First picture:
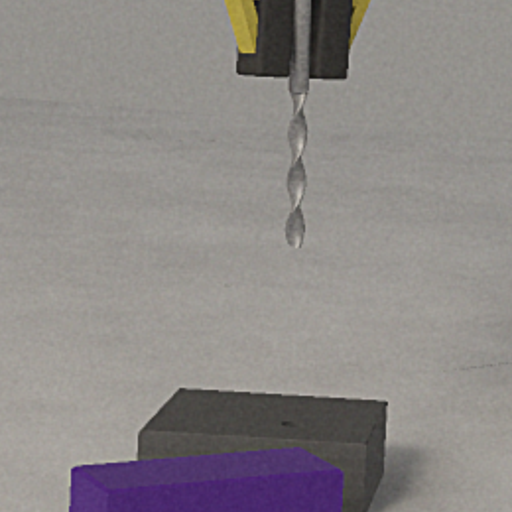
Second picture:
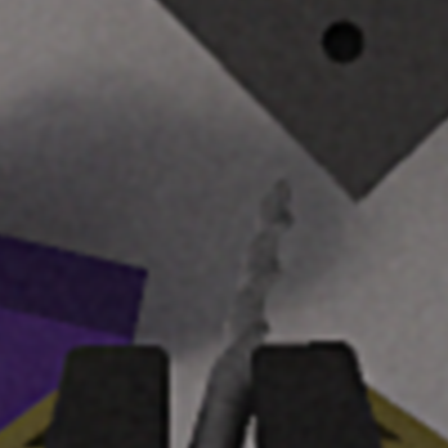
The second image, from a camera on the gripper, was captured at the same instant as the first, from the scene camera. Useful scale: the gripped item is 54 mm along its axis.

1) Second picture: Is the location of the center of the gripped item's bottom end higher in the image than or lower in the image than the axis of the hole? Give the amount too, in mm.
Lower, 7 mm
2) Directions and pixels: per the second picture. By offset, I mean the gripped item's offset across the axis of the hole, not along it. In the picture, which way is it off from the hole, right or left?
left
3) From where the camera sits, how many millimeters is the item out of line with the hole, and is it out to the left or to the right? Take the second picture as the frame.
8 mm, to the left
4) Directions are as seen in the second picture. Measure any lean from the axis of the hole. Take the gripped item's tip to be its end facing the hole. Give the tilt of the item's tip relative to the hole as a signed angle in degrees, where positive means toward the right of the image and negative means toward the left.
+7°
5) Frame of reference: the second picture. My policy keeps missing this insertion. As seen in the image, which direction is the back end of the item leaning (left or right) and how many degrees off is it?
Left, 7 degrees
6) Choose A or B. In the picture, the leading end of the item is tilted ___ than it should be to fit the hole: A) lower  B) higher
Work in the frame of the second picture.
B
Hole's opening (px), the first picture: (295, 424)
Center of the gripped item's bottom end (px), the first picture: (294, 245)
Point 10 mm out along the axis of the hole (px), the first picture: (298, 372)
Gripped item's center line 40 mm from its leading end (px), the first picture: (300, 36)
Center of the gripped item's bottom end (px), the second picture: (281, 197)
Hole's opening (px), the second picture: (343, 42)
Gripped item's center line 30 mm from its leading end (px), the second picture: (235, 376)
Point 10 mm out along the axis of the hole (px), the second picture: (348, 62)
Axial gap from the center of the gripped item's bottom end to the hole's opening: 36 mm
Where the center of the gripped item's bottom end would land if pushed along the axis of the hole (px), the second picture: (276, 98)
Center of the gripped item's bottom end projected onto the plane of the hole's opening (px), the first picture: (283, 436)
